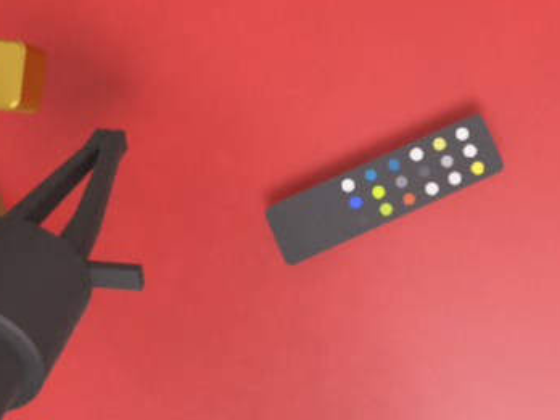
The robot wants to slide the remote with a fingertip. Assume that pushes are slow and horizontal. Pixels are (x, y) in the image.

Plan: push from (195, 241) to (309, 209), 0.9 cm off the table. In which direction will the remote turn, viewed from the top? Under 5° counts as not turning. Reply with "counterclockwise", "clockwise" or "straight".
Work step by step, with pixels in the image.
In the image, it goes mostly right.
The center of mass is at (385, 188).
The push's line passes through the center of mass.
Pushing right, through the center of mass, slides it with almost no turn.
Answer: straight
